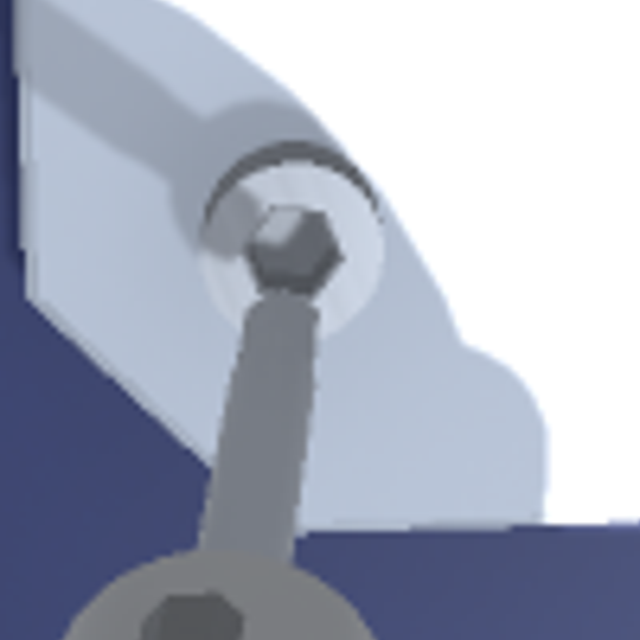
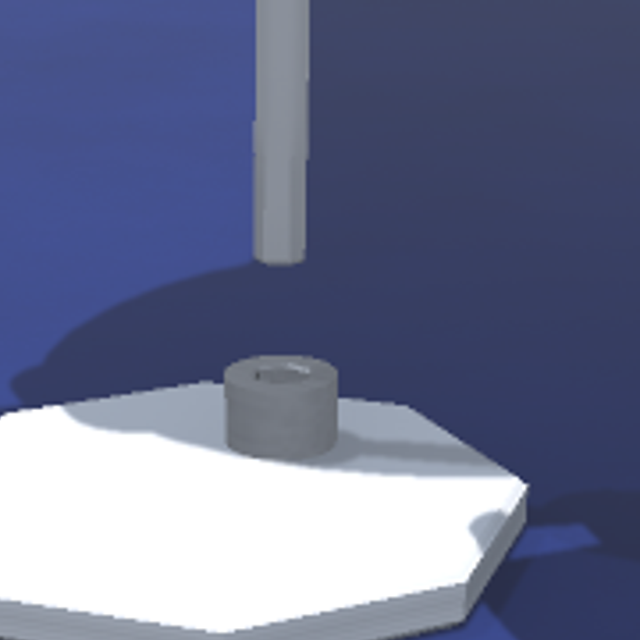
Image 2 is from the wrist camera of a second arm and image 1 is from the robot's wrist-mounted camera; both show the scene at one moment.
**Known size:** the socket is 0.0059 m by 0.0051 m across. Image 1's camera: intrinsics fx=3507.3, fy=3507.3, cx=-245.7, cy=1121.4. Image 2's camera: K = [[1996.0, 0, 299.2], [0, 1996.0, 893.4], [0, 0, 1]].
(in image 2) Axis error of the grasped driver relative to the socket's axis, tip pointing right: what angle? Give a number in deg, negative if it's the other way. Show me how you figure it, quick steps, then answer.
Tip at [279, 261]
20 mm back along its center line: [282, 41]
If it were straight, that would be at [278, 44]
The difference has a component of 3.9 px right
At about 10.69 px/mm, that's 3.9 / 10.69 = 0.4 mm
Its back end leans asin(0.4 / 20) = 1° that way, so its tip points left
Answer: -1
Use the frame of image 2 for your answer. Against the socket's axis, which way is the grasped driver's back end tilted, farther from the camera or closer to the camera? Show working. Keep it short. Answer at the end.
If it were straight, the grasped driver would be seen about 74° from end-on
It's seen about 81° from end-on
Its back end leans 81 - 74 = 7° farther from the camera, so its tip points closer to the camera
Answer: Farther
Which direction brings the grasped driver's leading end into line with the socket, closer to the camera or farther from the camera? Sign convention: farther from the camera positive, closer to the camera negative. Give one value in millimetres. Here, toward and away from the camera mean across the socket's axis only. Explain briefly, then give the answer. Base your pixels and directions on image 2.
Image 2: tip at [279, 261], socket at [281, 373]
Image 1: tip at [282, 326], socket at [292, 254]
Let g be the gap along the axis, d the offset away from image 2's camera, and s the offset to the right in image 2
s ≈ -0.1 mm
In image 2 it looks 10.7 mm out along the axis: 0.95 g + 0.32 d = 10.7
In image 1 it looks 4.2 mm out along the axis: 0.22 g + 0.85 d - 0.48 s = 4.2
Solving: g = 10.5 mm, d = 2.2 mm
Answer: -2.2
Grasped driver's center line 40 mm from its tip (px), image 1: [237, 597]
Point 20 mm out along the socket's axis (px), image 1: [297, 332]
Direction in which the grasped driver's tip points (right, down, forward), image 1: [0.18, -0.54, 0.82]
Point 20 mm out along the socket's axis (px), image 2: [280, 167]
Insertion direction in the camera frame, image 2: [0.00, 0.84, 0.55]
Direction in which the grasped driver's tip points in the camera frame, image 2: [-0.02, 0.90, 0.44]
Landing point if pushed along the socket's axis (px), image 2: [279, 366]
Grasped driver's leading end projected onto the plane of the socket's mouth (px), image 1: [280, 285]
